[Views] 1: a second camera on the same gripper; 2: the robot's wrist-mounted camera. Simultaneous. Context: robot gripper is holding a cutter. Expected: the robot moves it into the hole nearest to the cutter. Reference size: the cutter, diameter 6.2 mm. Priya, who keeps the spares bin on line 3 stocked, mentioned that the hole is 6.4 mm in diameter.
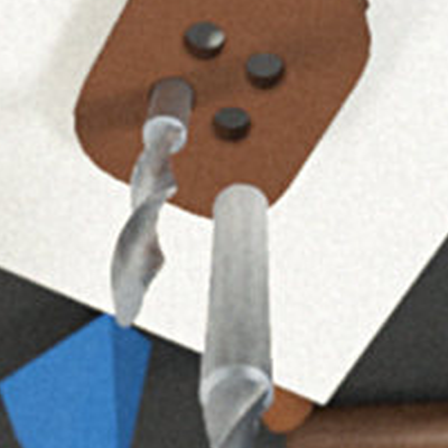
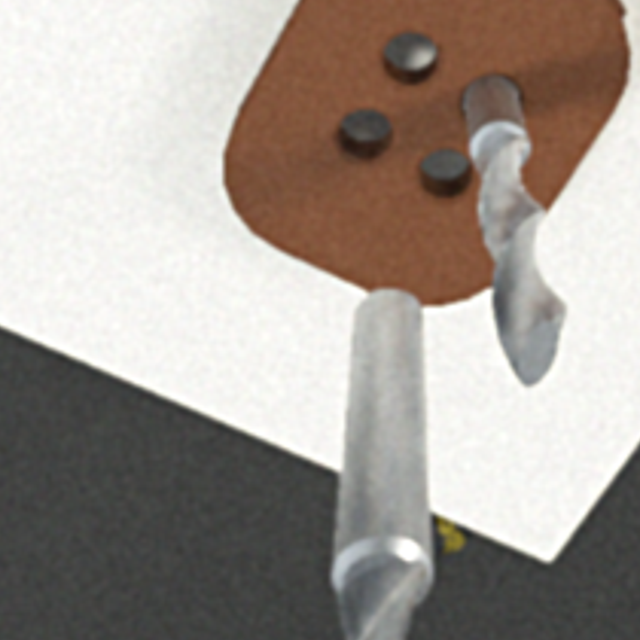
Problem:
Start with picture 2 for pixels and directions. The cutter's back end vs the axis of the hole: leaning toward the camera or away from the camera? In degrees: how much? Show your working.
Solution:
If it were straight, the cutter would be seen about 34° from end-on
It's seen about 34° from end-on
Its back end leans 34 - 34 = 0°
Answer: 0°
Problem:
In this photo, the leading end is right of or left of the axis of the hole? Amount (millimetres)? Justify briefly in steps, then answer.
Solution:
Leading end at (388, 316), hole at (365, 136)
Gap along the axis ≈ 36.0 mm
Pushed straight in, it lands at (392, 136)
Its miss has a component of 27.2 px right
Scale that way ≈ 8.67 px/mm
Offset = 27.2 / 8.67 = 3.1 mm
Answer: right, 3.1 mm
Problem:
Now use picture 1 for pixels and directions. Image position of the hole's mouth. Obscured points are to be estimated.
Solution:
(264, 73)
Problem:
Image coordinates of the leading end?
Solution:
(241, 204)
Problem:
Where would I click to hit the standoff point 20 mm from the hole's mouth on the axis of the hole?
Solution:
(266, 136)
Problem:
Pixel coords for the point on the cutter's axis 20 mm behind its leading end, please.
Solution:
(238, 328)
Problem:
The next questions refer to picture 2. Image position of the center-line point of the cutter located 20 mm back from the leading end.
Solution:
(384, 485)
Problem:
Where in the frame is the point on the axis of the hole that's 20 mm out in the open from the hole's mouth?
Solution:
(359, 223)
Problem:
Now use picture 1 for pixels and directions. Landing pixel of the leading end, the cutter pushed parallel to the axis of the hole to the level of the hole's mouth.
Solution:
(244, 73)
